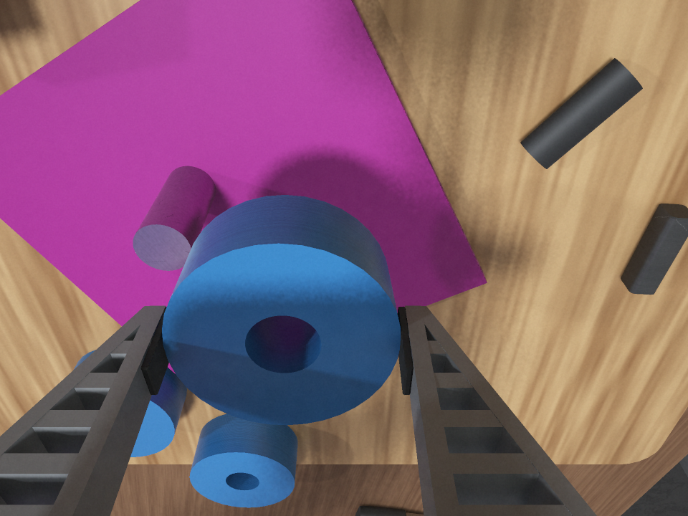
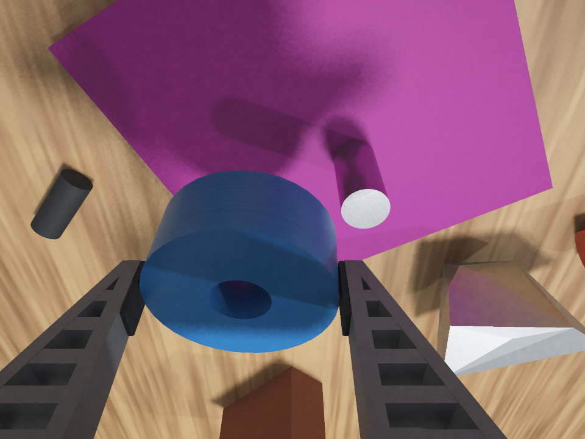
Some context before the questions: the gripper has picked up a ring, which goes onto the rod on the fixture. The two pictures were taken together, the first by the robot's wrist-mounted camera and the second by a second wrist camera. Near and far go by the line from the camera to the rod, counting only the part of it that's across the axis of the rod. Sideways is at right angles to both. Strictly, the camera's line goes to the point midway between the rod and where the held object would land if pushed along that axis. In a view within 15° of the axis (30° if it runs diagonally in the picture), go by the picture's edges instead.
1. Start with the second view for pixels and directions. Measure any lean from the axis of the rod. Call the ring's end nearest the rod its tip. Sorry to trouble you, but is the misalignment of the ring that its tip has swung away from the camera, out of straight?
No
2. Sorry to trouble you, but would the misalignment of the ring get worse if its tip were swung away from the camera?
No
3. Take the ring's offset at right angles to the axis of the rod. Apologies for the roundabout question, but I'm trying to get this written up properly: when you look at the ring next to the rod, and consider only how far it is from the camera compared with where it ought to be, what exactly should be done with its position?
Move it farther from the camera
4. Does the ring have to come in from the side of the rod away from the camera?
No
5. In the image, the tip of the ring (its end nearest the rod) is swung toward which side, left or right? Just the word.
right
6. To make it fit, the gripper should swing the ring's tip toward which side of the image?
Left
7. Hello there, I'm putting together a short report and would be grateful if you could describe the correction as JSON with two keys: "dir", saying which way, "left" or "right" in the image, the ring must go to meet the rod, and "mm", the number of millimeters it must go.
{"dir": "right", "mm": 33.0}
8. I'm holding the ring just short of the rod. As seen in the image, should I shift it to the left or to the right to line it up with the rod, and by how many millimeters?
To the right, 33.0 mm
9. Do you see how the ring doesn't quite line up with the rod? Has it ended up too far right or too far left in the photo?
It's ended up too far left.
